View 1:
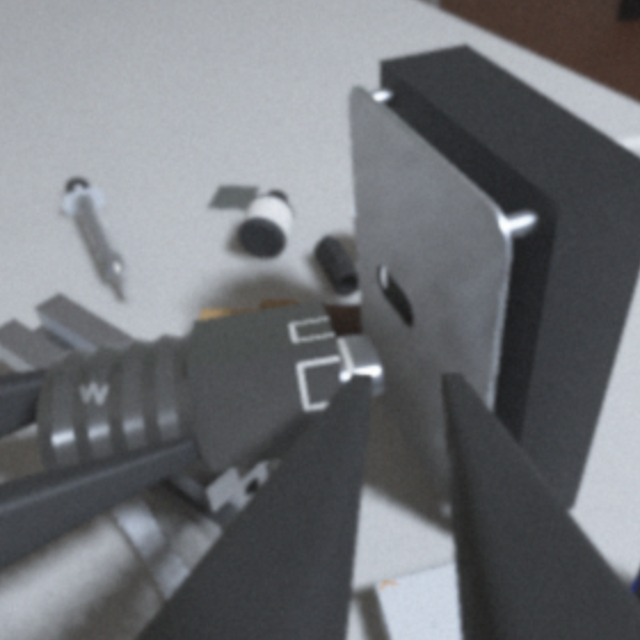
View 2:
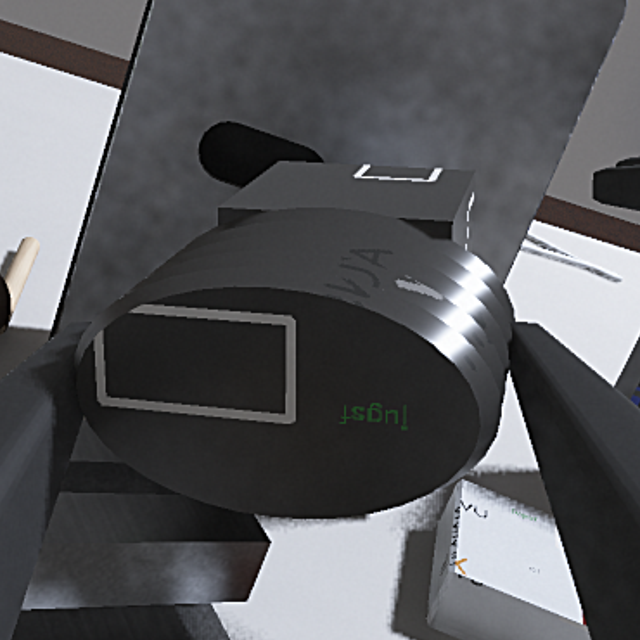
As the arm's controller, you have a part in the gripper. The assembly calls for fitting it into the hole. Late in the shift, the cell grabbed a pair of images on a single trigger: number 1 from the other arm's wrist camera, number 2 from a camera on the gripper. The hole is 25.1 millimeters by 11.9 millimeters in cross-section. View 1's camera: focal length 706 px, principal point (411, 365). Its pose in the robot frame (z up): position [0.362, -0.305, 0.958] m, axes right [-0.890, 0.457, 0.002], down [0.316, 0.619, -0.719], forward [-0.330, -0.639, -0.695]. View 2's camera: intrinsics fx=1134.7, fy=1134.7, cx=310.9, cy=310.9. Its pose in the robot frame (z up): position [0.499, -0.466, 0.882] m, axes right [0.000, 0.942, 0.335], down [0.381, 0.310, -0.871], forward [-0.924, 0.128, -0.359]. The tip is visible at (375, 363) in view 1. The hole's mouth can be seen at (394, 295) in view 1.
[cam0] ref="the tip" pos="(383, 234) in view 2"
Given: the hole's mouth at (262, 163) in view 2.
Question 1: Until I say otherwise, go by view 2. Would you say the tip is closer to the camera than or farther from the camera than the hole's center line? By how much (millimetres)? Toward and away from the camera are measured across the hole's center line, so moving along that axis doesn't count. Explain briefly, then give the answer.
View 2: tip at (383, 234), hole at (262, 163)
View 1: tip at (375, 363), hole at (394, 295)
Let g be the gap along the axis, d the offset away from view 2's camera, and s the offset to the right in view 2
s ≈ 21.7 mm
In view 2 it looks 8.9 mm out along the axis: 0.26 g + 0.95 d - 0.18 s = 8.9
In view 1 it looks 10.5 mm out along the axis: 0.94 g + 0.12 d - 0.32 s = 10.5
Solving: g = 17.4 mm, d = 8.7 mm
Answer: 8.7 mm farther
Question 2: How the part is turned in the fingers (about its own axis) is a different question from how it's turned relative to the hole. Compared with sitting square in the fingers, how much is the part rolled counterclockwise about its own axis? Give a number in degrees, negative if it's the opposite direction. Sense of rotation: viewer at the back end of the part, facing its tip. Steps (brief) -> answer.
Across its tip, its midline runs from (321, 230) to (448, 238)
Square in the fingers, that would run from (321, 230) to (448, 237)
So it's rolled about 0°
Answer: 0
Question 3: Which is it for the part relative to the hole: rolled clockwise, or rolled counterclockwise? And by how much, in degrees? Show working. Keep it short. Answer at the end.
Across its tip, its midline runs from (321, 230) to (448, 238)
Matched to the hole, that would run from (324, 209) to (443, 258)
So it's rolled about 20° counterclockwise
Answer: 20° counterclockwise
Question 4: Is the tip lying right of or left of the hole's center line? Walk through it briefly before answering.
Tip at (383, 234), hole at (262, 163)
Gap along the axis ≈ 17.4 mm
Pushed straight in, it lands at (378, 205)
Its miss has a component of 114.3 px right
Scale that way ≈ 5.26 px/mm
Offset = 114.3 / 5.26 = 21.7 mm
Answer: Right
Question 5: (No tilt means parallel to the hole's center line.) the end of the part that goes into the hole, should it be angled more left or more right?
left
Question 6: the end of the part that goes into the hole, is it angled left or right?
right
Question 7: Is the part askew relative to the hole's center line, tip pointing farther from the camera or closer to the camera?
Farther
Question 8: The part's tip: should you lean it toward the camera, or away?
toward
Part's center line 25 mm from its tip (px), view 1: (282, 379)
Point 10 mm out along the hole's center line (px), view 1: (364, 305)
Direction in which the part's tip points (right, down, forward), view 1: [0.97, -0.17, 0.17]
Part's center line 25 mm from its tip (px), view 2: (358, 272)
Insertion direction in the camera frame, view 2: [0.00, -0.38, 0.92]
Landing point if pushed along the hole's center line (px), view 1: (431, 343)
